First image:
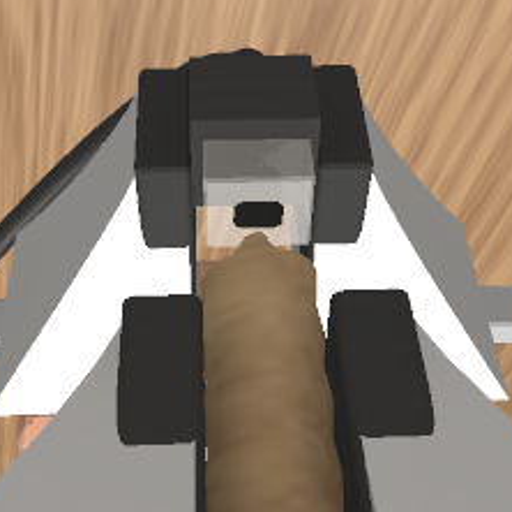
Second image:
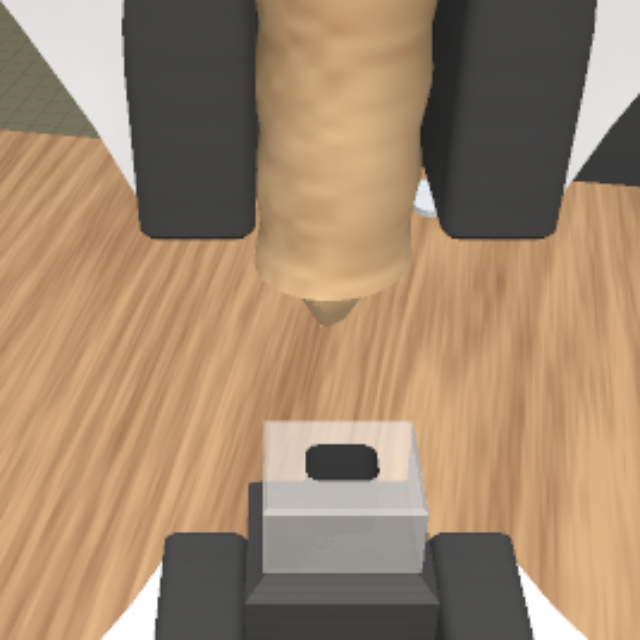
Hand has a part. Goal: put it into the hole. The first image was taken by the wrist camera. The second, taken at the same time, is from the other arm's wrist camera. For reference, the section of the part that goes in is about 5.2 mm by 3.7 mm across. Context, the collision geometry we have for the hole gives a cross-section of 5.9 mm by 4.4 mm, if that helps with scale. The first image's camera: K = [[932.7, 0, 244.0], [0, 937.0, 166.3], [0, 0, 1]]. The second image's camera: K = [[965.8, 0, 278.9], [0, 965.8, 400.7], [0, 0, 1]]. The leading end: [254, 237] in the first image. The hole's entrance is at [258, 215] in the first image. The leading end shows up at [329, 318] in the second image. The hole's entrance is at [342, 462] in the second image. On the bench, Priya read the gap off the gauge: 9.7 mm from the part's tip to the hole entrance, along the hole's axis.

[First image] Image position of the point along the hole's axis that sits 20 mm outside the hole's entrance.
[269, 354]

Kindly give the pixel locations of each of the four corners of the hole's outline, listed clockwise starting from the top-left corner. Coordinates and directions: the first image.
[233, 202], [283, 200], [282, 227], [233, 228]

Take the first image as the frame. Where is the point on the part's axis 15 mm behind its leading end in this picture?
[263, 360]

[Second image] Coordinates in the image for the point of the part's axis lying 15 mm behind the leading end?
[339, 147]

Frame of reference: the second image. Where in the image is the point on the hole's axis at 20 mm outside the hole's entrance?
[353, 243]

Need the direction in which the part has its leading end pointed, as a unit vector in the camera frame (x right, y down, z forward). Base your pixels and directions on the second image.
[-0.01, 0.74, 0.68]

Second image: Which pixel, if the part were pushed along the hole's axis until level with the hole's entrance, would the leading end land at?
[326, 412]

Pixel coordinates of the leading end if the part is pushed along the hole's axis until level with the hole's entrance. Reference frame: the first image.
[250, 175]

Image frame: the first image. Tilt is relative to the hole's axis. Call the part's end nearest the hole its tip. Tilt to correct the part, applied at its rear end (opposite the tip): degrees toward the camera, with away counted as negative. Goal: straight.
4°

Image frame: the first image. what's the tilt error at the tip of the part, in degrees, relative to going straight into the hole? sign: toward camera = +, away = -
+4°

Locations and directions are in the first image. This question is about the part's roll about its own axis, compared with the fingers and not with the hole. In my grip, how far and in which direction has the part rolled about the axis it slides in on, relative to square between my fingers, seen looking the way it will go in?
32° counterclockwise

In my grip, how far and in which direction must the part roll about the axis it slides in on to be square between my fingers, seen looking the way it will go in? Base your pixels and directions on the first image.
32° clockwise

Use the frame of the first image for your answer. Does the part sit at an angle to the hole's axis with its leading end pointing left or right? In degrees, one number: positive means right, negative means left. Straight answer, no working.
0

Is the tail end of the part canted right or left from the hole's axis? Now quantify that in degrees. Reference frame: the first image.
0°

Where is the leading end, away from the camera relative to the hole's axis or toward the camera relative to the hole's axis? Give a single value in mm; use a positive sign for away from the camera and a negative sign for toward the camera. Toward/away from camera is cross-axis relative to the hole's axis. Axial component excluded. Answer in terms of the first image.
-6.5

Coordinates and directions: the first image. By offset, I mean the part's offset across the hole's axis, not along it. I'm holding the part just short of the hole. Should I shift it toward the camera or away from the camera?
I should shift it away from the camera.

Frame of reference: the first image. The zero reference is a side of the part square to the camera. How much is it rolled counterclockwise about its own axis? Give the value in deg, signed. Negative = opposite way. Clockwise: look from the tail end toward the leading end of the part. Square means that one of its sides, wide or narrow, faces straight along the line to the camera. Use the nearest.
28

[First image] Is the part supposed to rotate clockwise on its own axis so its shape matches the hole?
Yes

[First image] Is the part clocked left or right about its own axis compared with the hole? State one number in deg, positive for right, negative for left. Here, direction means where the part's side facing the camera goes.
-32
